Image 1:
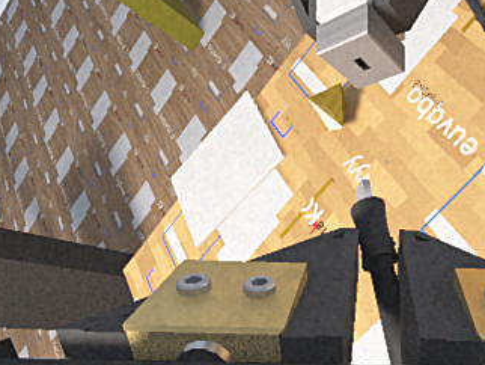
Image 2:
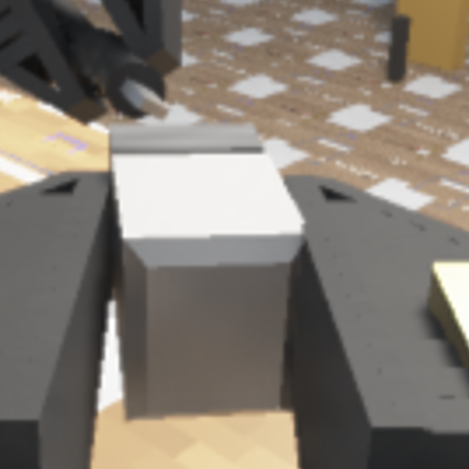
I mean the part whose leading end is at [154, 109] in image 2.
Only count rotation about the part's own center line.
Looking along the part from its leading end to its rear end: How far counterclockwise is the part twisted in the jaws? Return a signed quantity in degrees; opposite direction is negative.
22
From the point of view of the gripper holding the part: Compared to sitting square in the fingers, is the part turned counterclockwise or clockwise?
clockwise
